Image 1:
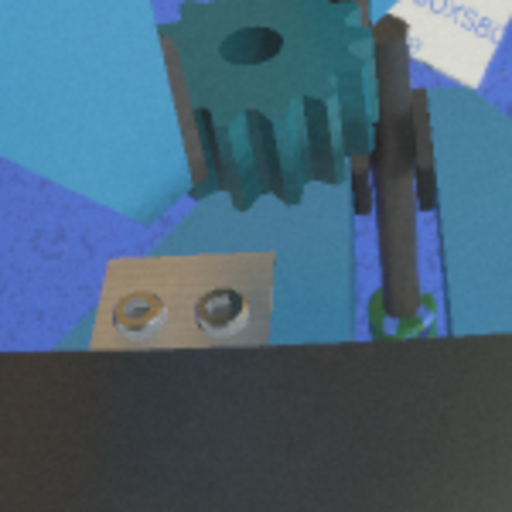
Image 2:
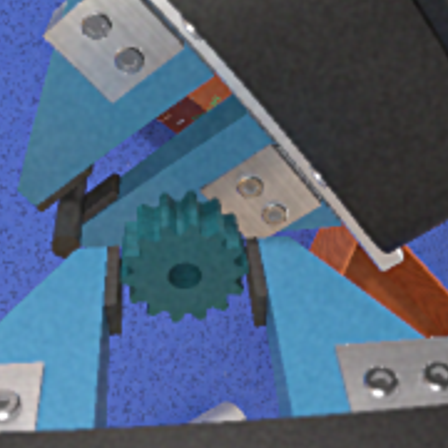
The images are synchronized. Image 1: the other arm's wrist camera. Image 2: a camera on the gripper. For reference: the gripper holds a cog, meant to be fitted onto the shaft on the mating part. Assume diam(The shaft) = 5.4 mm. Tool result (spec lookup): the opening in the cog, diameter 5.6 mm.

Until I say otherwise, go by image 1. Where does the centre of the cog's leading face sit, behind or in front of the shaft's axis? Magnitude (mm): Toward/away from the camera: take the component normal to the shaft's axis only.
In front, 17 mm

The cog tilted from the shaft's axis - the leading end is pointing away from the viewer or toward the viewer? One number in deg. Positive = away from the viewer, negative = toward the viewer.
-1

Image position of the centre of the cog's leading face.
[266, 128]

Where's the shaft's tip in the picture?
[383, 28]

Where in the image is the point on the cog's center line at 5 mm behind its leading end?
[258, 86]

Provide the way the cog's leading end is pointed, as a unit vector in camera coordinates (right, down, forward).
[0.09, 0.71, 0.70]

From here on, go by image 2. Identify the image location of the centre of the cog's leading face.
[182, 240]

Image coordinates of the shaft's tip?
[65, 247]

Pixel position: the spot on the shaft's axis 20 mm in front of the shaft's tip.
[56, 322]

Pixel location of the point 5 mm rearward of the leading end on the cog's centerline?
[183, 258]

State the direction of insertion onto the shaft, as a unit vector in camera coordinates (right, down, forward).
[-0.02, -0.67, 0.75]

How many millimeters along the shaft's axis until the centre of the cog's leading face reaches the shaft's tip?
3 mm

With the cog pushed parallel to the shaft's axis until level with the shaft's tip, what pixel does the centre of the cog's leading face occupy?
[181, 231]

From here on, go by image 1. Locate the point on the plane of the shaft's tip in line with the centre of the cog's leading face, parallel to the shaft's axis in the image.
[270, 150]

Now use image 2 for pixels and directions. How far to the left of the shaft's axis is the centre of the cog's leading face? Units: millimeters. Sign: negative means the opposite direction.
-21

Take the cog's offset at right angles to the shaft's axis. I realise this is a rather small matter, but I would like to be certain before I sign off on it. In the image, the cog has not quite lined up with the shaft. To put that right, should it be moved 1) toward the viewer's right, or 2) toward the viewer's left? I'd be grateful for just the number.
2
